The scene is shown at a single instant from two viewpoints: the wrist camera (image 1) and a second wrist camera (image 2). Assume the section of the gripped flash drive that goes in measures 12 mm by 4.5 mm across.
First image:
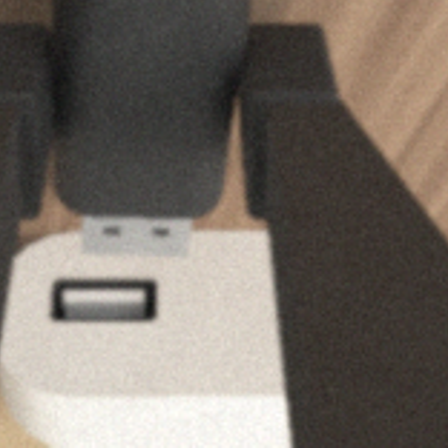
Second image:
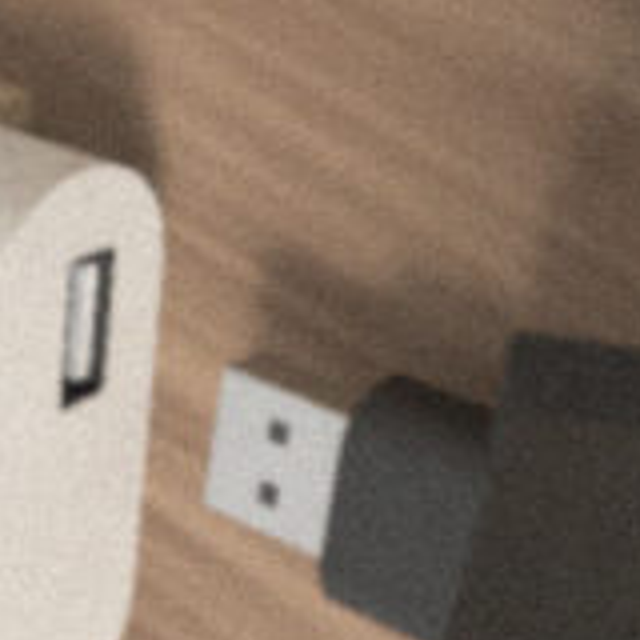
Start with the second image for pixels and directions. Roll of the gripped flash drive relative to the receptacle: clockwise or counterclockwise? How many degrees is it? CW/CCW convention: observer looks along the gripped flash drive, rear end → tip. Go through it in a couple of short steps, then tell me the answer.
Across its tip, its midline runs from (218, 494) to (240, 356)
Matched to the receptacle, that would run from (219, 494) to (240, 356)
So it's rolled about 0°
Answer: 0 degrees

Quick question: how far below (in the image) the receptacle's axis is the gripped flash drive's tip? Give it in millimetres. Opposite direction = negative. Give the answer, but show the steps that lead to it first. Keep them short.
Tip at (229, 426), receptacle at (87, 328)
Gap along the axis ≈ 13.7 mm
Pushed straight in, it lands at (88, 372)
Its miss has a component of 40.7 px down in the image
Scale that way ≈ 12.9 px/mm
Offset = 40.7 / 12.9 = 3.2 mm
Answer: 3.2

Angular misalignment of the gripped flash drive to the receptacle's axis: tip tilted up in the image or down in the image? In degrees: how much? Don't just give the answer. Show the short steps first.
Tip at (229, 426)
20 mm back along its center line: (452, 524)
If it were straight, that would be at (455, 511)
The difference has a component of 13.3 px down in the image
At about 14.01 px/mm, that's 13.3 / 14.01 = 0.9 mm
Its rear end leans asin(0.9 / 20) = 3° that way, so its tip points up in the image
Answer: 3 degrees up

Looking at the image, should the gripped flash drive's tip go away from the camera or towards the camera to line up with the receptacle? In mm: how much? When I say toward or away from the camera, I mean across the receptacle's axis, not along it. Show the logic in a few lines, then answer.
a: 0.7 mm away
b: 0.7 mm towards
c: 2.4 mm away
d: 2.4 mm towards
The second image: tip at (229, 426), receptacle at (87, 328)
The first image: tip at (135, 238), receptacle at (104, 300)
Let g be the gap along the axis, d the offset away from the second image's camera, and s the offset downward in the second image
s ≈ 3.2 mm
In the second image it looks 12.7 mm out along the axis: 0.83 g + 0.56 d - 0.01 s = 12.7
In the first image it looks 4.0 mm across the axis (right is positive): 0.59 d + 0.81 s = 4.0
Solving: g = 13.7 mm, d = 2.4 mm
Answer: d

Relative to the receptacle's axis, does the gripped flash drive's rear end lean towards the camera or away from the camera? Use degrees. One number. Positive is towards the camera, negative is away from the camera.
-1

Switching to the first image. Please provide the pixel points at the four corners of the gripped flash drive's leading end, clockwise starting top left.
(83, 219), (187, 221), (187, 258), (81, 255)

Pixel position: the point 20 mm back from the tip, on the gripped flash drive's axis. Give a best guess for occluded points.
(141, 141)

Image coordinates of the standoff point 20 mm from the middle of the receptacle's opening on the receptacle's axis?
(98, 214)

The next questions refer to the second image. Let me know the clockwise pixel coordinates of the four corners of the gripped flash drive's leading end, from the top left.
(222, 365), (258, 347), (236, 483), (201, 504)

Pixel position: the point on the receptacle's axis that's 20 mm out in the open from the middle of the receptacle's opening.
(299, 407)

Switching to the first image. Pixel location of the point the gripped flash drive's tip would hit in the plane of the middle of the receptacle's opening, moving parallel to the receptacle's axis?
(136, 295)
